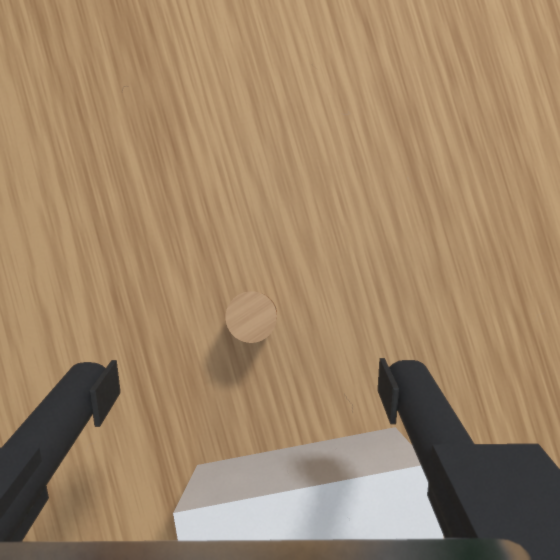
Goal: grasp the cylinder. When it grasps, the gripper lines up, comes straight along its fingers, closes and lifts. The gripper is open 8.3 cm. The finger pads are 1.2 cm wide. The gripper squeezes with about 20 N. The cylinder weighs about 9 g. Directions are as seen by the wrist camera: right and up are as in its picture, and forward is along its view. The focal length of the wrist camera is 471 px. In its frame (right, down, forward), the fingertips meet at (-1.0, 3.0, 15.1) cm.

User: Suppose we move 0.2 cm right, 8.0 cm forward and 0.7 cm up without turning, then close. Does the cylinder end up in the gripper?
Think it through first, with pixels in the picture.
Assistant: Open fingertips: (178, 328) and (347, 327)
Their height above the table: 1.1 cm
Way in: clear.
The fingers overlap it by 2.7 cm from their tips.
Width at the pads: 2.1 cm
Once gripped, the pads press on it about 10° from head-on.
Weight: about 9 g
Center of mass: (253, 315)
The pads can hold that.
Answer: Yes.

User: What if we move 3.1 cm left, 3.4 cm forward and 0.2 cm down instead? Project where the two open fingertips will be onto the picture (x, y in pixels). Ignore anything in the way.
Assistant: (68, 364) and (280, 363)
